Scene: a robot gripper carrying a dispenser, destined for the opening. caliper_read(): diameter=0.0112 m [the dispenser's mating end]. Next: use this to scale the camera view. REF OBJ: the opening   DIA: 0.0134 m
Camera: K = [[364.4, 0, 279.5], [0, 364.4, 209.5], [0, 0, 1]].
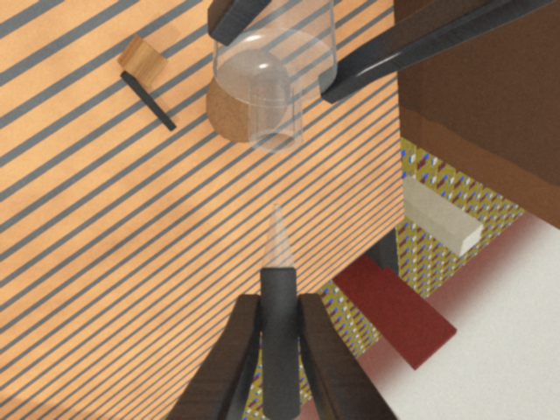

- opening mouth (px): [275, 141]
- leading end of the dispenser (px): [276, 204]
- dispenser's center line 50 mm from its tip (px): [280, 355]
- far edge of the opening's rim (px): [275, 149]
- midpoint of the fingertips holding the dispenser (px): [279, 309]
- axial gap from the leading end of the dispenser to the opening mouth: 22.2 mm
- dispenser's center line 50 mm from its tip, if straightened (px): [278, 361]
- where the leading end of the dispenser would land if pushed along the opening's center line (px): [275, 144]

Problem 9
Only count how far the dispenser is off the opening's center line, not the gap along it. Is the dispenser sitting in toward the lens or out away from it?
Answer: out

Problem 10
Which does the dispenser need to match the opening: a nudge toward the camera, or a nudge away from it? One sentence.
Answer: It needs a nudge toward the camera.

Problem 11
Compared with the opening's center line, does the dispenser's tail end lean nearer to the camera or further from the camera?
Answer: further
